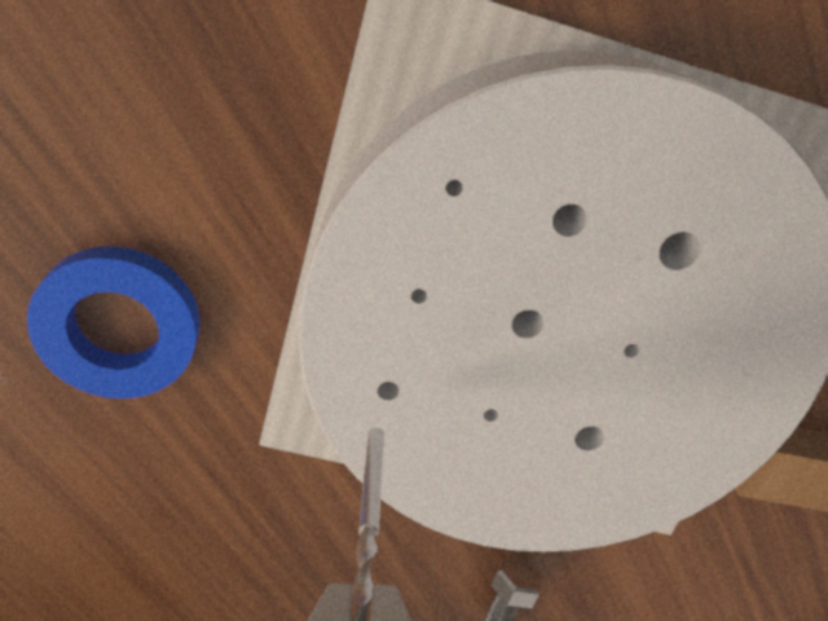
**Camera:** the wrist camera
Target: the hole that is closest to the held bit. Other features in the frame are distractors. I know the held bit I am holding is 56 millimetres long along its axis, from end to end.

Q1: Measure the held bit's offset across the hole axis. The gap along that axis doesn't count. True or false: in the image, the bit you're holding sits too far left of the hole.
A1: True
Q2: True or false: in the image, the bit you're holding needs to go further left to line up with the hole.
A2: False
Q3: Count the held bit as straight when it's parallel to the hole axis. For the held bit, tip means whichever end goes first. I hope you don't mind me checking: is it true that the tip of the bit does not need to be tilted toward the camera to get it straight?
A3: Yes
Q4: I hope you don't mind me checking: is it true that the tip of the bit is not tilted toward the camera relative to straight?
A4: No
